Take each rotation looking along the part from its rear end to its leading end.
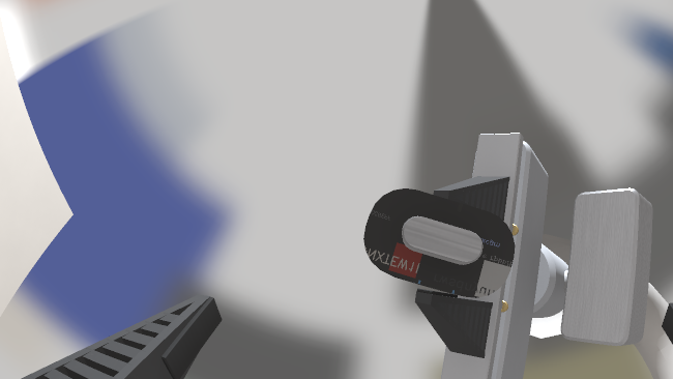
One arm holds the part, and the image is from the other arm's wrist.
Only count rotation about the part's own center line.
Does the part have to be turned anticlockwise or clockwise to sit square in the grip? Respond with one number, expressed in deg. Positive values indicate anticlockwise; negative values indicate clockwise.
-6.7
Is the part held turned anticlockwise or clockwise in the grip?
Anticlockwise
